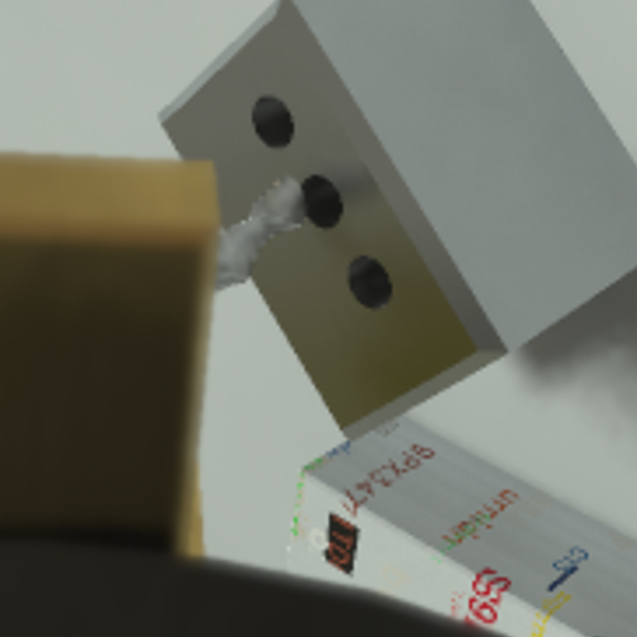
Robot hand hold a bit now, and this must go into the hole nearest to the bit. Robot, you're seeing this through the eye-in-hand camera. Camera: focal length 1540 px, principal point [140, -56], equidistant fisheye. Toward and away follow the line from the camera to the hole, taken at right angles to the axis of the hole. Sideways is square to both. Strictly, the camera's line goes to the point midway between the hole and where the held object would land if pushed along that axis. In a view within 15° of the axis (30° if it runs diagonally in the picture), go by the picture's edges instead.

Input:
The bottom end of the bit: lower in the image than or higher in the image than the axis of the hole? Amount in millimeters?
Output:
1.5 mm higher
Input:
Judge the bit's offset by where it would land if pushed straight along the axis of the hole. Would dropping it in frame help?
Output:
Yes
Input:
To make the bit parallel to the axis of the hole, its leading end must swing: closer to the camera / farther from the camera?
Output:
Closer
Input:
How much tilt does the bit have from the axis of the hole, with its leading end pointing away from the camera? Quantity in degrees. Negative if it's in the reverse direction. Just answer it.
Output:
14.7
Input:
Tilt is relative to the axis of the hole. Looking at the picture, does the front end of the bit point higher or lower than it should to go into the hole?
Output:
higher
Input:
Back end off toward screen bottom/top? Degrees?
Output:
Toward screen bottom, 11.0°
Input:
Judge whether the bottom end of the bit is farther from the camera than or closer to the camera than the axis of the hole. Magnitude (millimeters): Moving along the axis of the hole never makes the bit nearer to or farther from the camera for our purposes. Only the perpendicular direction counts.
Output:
1.4 mm farther
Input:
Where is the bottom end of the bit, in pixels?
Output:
[294, 198]
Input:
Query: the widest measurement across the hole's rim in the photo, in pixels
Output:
56
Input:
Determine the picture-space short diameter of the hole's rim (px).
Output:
39
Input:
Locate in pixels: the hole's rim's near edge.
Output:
[339, 193]
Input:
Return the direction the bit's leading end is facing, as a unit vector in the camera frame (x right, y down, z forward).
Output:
[0.48, -0.24, 0.84]
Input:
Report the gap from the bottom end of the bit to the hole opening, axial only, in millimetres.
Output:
2.2
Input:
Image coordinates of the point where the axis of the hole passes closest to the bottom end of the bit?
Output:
[307, 208]
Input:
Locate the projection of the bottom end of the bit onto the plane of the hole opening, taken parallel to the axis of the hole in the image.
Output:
[307, 193]
